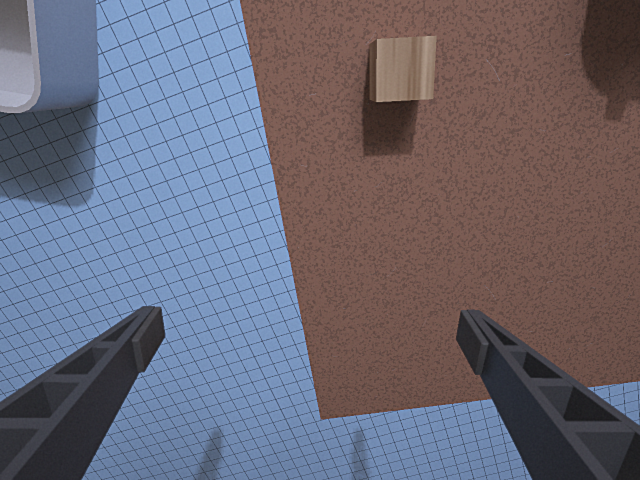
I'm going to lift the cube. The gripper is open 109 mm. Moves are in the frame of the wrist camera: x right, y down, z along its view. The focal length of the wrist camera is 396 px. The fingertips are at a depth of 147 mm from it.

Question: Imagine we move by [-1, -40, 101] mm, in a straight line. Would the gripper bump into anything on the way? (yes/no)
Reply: no
